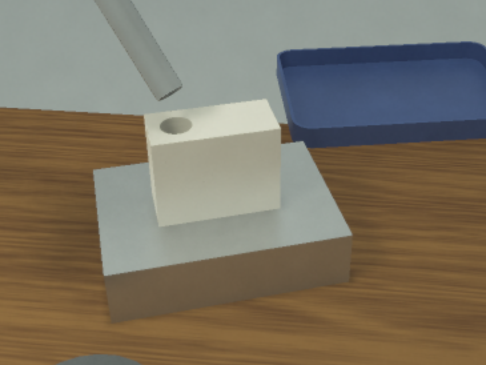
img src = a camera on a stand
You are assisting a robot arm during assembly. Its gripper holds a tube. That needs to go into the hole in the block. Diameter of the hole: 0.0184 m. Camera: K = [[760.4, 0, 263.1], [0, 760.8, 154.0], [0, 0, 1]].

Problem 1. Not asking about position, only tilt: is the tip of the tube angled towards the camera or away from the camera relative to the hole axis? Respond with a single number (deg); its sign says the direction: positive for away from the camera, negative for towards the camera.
-22
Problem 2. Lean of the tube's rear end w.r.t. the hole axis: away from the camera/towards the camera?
away
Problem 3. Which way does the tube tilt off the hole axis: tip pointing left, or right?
right
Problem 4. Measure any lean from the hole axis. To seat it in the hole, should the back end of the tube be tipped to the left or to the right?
right
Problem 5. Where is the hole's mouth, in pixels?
(176, 125)
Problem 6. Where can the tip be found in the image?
(170, 93)
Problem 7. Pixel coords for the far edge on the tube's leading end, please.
(172, 90)
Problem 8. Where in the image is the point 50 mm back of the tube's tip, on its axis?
(120, 12)
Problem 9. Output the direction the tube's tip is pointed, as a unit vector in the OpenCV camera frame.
[0.50, 0.83, 0.24]
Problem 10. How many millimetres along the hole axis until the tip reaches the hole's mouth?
20.6 mm
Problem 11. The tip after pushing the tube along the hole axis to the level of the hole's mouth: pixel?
(173, 125)
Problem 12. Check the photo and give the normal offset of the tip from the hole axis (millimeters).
1.6 mm
